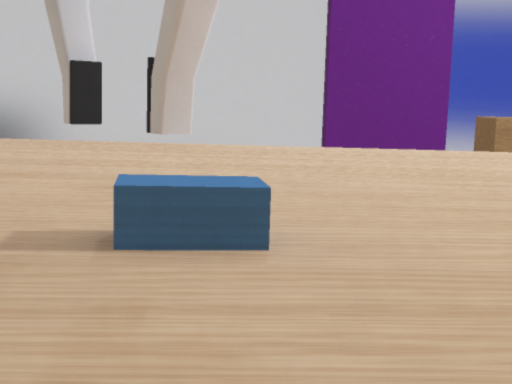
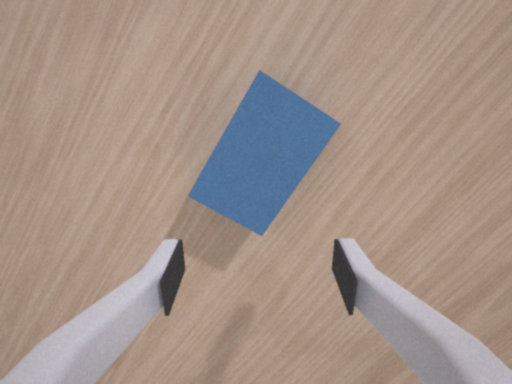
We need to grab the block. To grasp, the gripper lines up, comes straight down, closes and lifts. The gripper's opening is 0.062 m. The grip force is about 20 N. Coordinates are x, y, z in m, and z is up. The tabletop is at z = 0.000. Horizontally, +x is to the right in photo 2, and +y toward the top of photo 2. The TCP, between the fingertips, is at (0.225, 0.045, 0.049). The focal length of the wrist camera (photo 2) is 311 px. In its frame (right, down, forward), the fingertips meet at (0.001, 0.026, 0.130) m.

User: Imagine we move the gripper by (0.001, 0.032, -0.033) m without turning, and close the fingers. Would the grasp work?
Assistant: Yes.

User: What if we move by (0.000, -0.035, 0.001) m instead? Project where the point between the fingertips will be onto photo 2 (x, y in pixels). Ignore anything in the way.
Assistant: (258, 320)

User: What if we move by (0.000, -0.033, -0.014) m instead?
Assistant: (258, 294)
